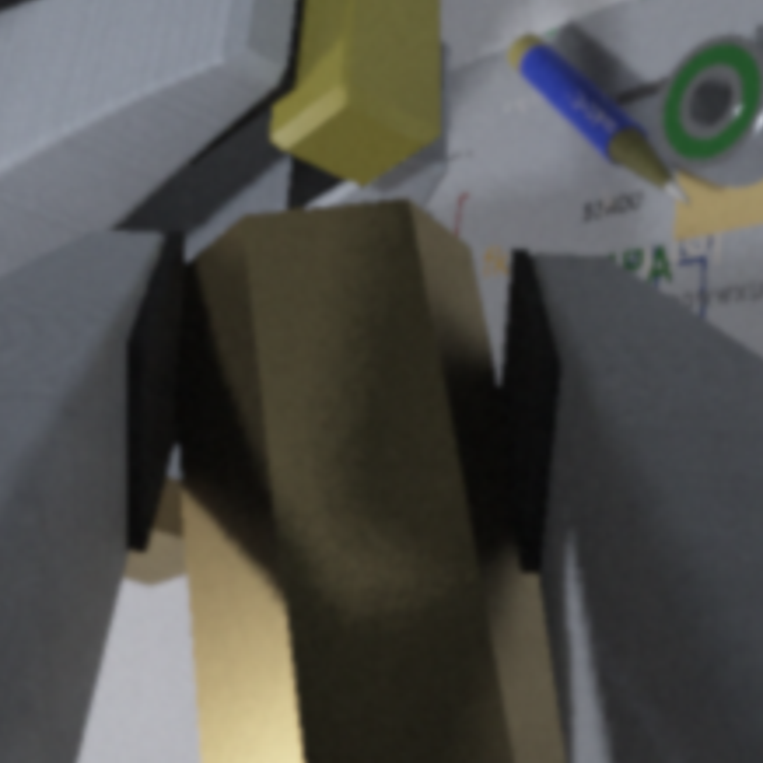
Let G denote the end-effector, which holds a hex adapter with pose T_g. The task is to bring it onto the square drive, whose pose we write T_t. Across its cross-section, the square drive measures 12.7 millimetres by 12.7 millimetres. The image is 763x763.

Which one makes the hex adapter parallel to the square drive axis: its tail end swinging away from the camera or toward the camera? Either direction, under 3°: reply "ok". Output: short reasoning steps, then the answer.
If it were straight, the hex adapter would be seen about 60° from end-on
It's seen about 68° from end-on
Its tail end leans 68 - 60 = 8° away from the camera, so its leading end points toward the camera
So: Toward

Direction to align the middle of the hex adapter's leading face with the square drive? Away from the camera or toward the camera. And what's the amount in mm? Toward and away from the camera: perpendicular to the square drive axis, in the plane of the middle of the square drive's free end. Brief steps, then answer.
Leading end at (319, 260), square drive at (354, 148)
Gap along the axis ≈ 14.5 mm
Pushed straight on, it lands at (327, 130)
Its miss has a component of 16.1 px toward the camera
Scale that way ≈ 5.98 px/mm
Offset = 16.1 / 5.98 = 2.7 mm
So: Away, 2.7 mm

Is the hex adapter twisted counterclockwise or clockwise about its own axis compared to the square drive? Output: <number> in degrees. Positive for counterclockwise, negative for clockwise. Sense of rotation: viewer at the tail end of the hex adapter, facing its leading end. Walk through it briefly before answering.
Across its leading end, its midline runs from (174, 276) to (460, 244)
Matched to the square drive, that would run from (198, 240) to (425, 278)
So it's rolled about 35° counterclockwise
So: 35

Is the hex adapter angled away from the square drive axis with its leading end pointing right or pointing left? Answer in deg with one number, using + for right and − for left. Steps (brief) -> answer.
Leading end at (319, 260)
30 mm back along its center line: (370, 619)
If it were straight, that would be at (297, 609)
The difference has a component of 74.4 px right
At about 13.1 px/mm, that's 74.4 / 13.1 = 5.7 mm
Its tail end leans asin(5.7 / 30) = 11° that way, so its leading end points left
So: -11

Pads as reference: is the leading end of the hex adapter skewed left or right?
Left
